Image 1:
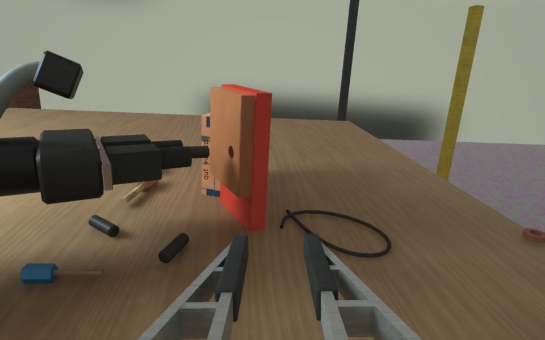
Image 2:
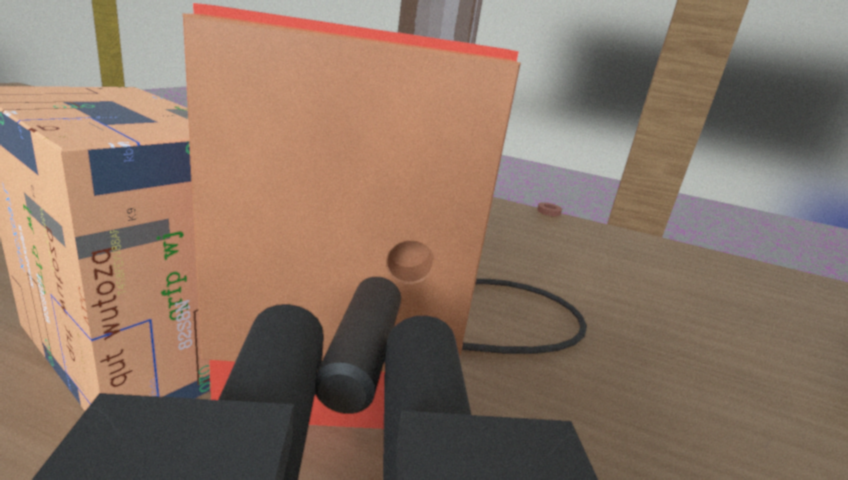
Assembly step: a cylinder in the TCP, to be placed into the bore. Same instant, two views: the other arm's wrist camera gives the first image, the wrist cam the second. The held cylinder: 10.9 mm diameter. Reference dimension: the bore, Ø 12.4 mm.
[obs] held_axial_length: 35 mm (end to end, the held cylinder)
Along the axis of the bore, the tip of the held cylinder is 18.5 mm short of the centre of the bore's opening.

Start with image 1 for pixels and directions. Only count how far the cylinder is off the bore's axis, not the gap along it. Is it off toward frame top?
Yes

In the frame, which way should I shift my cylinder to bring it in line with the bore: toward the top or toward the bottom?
bottom

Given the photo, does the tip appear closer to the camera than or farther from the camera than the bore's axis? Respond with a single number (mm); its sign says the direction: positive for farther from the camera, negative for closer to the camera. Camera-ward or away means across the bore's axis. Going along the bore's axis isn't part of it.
7.7

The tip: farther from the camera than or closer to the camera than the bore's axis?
Farther

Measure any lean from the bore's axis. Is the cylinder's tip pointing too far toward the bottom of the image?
Yes

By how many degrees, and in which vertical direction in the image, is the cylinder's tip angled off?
3° down

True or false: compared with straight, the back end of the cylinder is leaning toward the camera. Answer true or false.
false

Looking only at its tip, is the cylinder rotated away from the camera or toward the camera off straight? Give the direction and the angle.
Toward the camera, 9°
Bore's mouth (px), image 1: (230, 152)
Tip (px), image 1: (208, 151)
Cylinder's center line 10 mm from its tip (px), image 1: (197, 152)
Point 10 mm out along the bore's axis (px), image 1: (220, 153)
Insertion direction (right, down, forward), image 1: [0.87, -0.10, 0.48]
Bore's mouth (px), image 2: (410, 262)
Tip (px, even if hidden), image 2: (379, 294)
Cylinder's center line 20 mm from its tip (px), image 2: (360, 344)
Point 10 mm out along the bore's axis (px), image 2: (411, 280)
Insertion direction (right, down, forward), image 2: [-0.06, -0.40, 0.91]
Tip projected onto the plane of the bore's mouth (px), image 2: (380, 259)
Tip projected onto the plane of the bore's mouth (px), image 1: (227, 150)

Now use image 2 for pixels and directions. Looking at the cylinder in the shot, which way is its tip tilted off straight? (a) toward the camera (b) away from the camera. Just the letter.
b

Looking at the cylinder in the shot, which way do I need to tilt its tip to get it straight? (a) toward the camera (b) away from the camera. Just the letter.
a
